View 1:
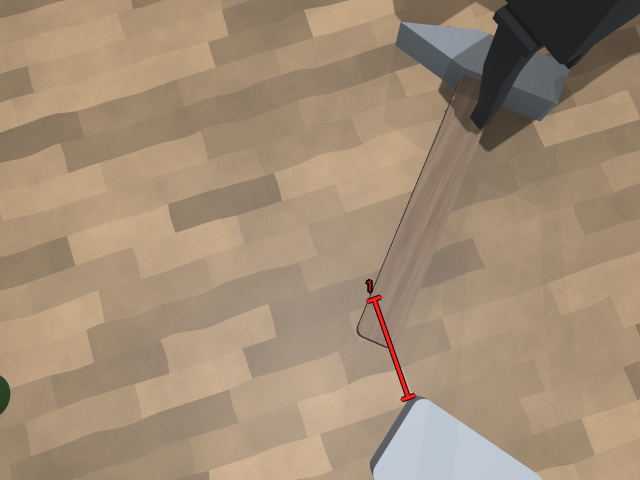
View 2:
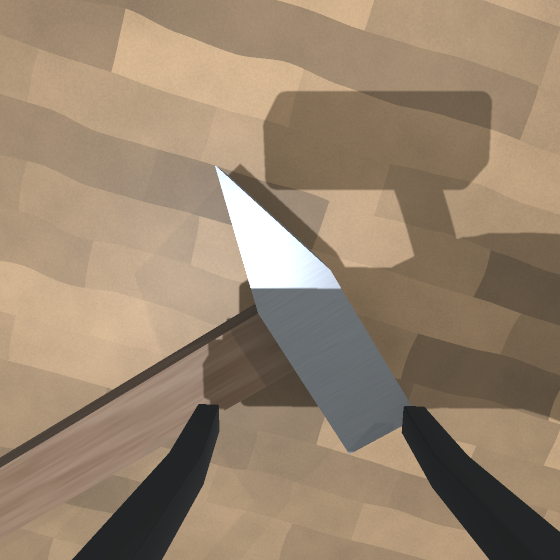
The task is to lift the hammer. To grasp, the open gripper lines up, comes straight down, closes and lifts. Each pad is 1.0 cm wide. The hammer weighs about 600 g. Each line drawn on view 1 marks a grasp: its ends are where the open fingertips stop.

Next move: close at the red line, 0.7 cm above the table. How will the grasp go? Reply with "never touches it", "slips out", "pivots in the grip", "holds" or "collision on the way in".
collision on the way in
